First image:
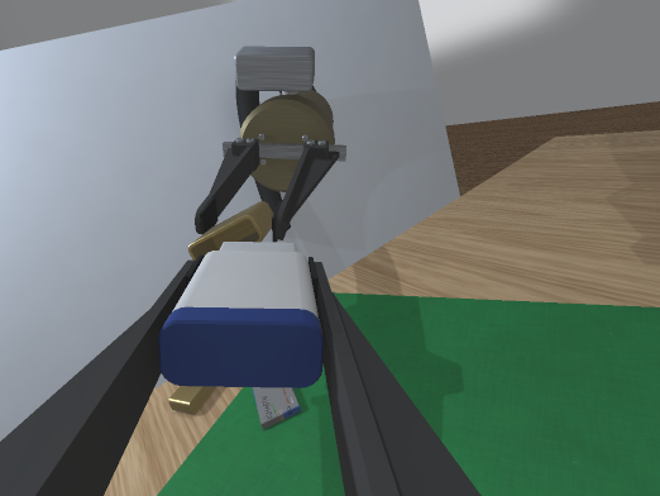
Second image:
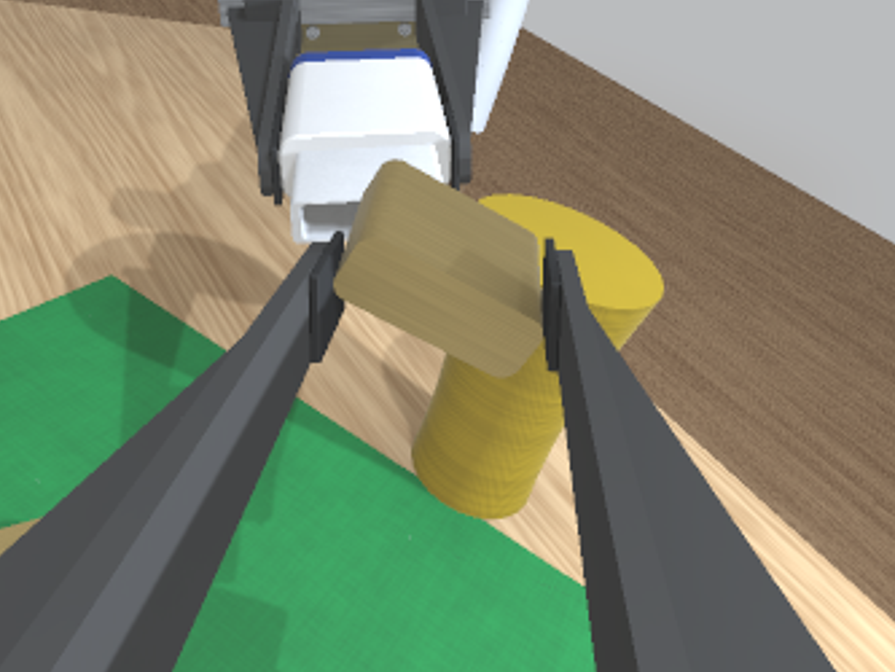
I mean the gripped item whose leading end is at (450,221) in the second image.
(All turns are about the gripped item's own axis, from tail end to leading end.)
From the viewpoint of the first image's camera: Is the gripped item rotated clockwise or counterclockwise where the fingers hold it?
counterclockwise
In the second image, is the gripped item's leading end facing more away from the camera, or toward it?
away
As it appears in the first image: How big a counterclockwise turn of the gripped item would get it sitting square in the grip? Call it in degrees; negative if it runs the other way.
-30.8
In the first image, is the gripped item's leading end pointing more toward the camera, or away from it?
toward
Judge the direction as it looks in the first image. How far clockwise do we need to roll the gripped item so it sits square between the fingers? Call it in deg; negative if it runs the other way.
30.8
